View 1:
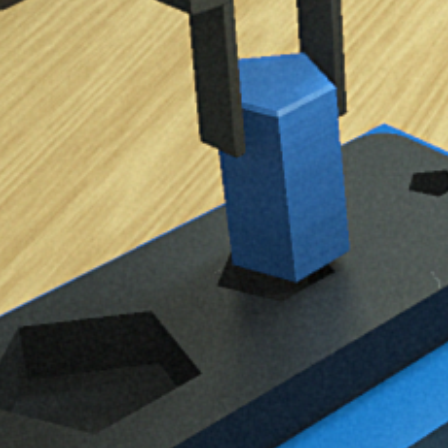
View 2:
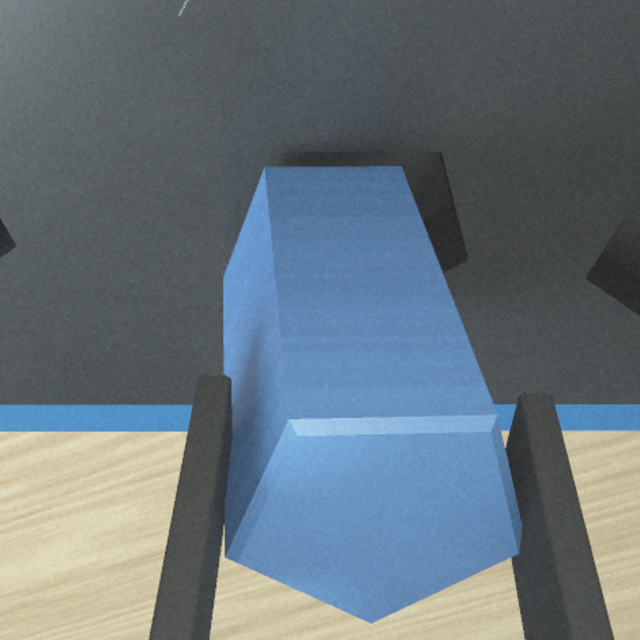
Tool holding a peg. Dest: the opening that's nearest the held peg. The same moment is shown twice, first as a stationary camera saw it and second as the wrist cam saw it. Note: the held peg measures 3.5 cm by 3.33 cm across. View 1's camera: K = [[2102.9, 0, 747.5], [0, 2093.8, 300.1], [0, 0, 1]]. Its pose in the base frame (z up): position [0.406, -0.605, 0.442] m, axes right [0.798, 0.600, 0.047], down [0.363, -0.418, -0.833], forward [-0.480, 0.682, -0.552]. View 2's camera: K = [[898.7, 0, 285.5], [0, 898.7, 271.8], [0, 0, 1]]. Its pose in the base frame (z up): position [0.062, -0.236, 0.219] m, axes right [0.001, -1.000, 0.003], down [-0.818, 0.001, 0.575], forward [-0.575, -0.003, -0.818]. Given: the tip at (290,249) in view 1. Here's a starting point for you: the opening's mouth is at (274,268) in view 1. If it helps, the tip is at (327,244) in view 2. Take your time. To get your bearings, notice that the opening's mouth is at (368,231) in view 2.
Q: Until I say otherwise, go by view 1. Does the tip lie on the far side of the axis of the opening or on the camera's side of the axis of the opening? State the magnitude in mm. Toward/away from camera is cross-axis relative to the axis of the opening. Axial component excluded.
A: far side, 4.7 mm
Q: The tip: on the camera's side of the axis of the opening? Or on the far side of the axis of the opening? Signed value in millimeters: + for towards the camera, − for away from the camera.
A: -4.7
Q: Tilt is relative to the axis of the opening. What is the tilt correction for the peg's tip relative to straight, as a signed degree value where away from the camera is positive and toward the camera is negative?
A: -4°
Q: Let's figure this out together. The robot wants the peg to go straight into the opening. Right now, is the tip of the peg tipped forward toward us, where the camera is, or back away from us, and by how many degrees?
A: Back away from us, 4 degrees.
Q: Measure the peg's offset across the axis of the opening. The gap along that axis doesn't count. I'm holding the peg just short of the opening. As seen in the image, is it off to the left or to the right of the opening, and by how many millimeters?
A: To the right, 5.2 mm
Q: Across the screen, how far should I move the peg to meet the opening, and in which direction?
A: 5.2 mm to the left
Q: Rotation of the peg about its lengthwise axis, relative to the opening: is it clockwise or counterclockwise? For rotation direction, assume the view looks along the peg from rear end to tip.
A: clockwise
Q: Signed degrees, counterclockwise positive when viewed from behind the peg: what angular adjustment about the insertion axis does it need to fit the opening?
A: +2
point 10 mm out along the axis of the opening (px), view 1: (271,241)
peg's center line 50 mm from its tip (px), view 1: (275,112)
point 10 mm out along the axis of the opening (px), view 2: (373,264)
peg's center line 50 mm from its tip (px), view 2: (369,456)
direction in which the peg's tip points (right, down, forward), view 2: [-0.06, -0.54, 0.84]
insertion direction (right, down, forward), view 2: [0.00, -0.57, 0.82]
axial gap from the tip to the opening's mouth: 3.5 mm
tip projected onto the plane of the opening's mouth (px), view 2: (326,232)
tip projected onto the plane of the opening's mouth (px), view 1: (291,259)
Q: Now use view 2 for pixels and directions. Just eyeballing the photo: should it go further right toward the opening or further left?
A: It should go further right.
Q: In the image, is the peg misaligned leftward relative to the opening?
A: Yes
